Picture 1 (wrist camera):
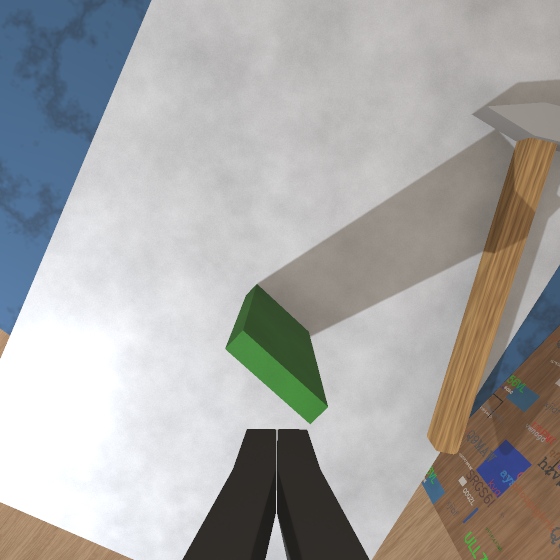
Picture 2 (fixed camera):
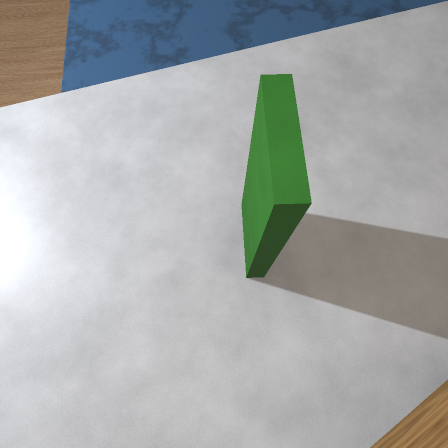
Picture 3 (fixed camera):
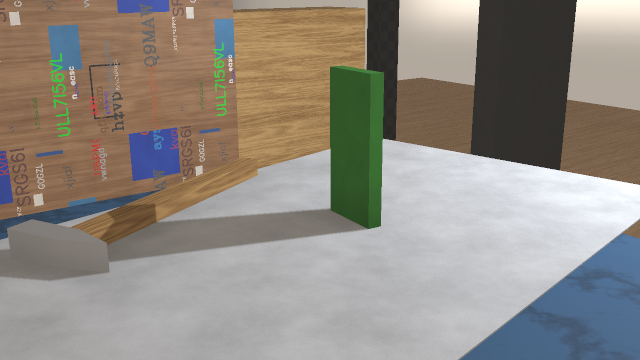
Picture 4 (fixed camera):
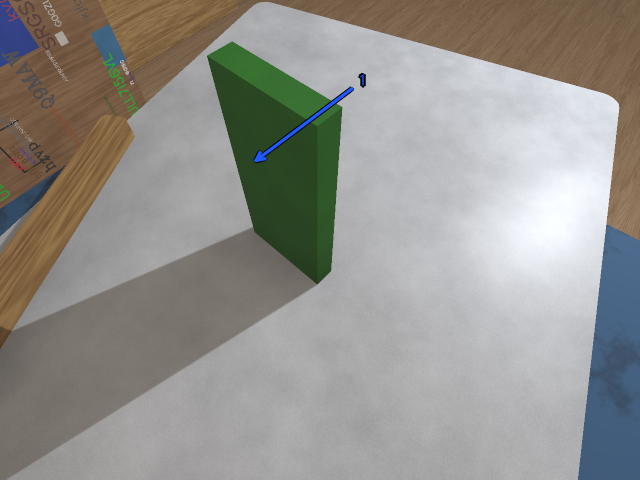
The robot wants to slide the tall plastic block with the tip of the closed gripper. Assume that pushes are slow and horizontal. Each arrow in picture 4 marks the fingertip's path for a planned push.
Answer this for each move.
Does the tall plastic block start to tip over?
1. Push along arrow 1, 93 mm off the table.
Yes.
